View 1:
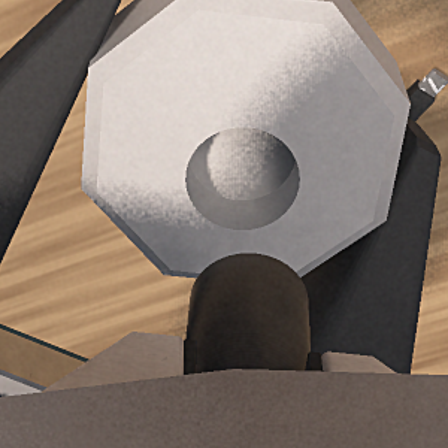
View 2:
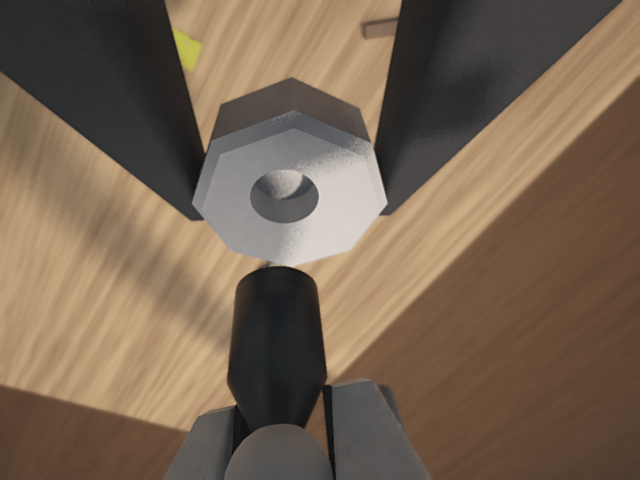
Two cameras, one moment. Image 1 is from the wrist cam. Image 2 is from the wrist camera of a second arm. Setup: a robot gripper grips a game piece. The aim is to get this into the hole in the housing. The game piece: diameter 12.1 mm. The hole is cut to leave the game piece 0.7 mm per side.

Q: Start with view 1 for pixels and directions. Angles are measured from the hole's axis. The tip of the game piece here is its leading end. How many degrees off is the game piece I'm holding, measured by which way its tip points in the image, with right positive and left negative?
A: 2°
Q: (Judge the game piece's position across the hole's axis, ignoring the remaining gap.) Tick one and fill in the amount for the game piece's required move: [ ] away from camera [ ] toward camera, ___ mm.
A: Toward camera, 2.1 mm
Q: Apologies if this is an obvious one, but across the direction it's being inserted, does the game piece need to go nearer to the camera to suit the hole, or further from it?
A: nearer
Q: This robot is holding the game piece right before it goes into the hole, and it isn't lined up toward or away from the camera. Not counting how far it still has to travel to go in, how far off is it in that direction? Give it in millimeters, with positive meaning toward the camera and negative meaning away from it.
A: -2.1 mm
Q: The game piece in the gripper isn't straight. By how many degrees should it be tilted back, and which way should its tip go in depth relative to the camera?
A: 2°, tip away from the camera
